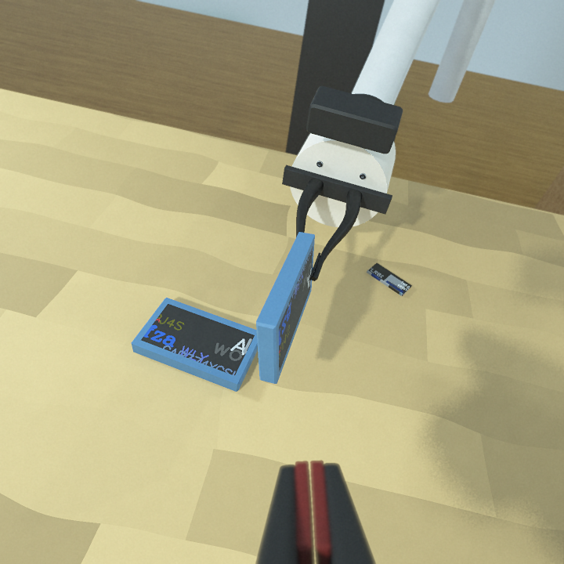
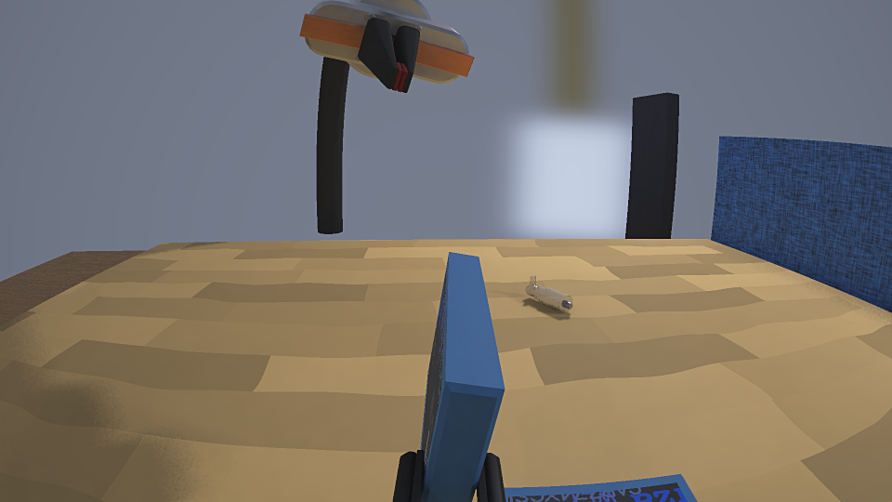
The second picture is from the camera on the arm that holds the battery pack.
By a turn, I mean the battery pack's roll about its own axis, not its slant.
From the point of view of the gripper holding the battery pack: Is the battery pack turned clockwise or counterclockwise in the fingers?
Clockwise
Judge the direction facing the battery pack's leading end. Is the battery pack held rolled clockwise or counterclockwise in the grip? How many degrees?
Counterclockwise, 9 degrees
